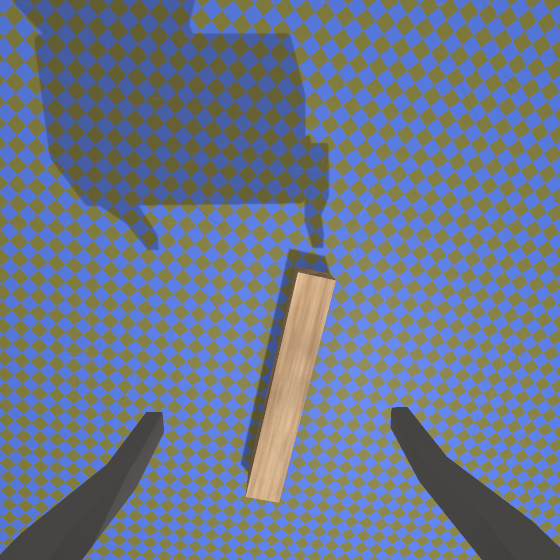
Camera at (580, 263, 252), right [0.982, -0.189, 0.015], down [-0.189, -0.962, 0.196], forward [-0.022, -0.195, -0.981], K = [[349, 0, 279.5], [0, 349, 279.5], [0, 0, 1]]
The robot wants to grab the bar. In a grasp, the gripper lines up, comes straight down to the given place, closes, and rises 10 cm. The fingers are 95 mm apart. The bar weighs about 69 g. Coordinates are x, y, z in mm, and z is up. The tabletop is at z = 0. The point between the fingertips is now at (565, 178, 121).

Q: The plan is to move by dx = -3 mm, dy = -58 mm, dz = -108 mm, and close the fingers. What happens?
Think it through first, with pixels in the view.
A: Open fingertips: (223, 405) and (349, 403)
Their height above the table: 13 mm
Way in: clear.
The fingers overlap it by 12 mm from their tips.
Width at the pads: 27 mm
Once gripped, the pads press on it about 10° from head-on.
Weight: about 69 g
Center of mass: (287, 386), 15 mm horizontally from the middle of where it's gripped
The pads can hold that.
Answer: It's held firmly, and lifts cleanly.
